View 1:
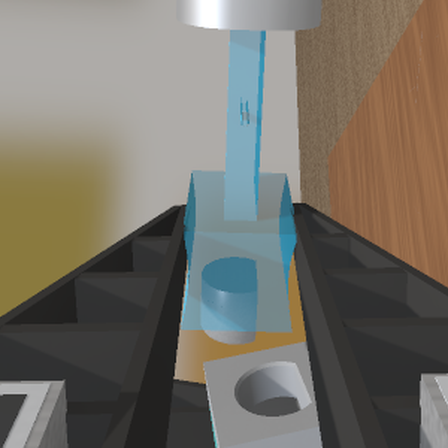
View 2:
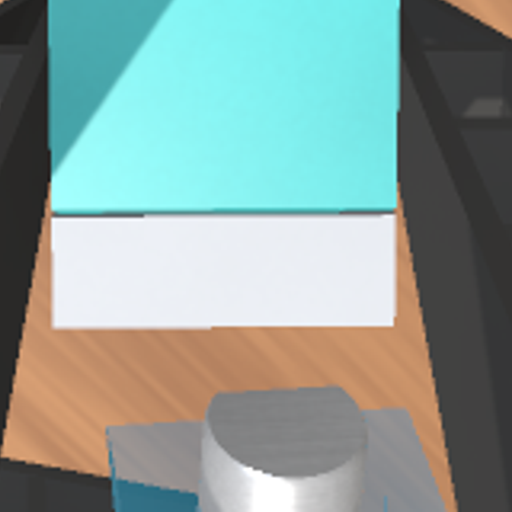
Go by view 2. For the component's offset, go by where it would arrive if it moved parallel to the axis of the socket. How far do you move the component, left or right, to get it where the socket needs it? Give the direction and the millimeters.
5 mm left
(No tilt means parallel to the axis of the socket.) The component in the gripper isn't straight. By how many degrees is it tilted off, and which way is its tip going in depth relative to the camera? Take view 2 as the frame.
8°, tip toward the camera
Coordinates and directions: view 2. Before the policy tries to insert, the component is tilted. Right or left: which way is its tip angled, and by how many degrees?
Right, 4 degrees
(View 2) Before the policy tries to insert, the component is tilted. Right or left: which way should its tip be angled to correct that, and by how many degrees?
Left, 4 degrees
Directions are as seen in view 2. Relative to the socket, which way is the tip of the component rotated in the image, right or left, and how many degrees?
Right, 4 degrees
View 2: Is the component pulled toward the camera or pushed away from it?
pulled
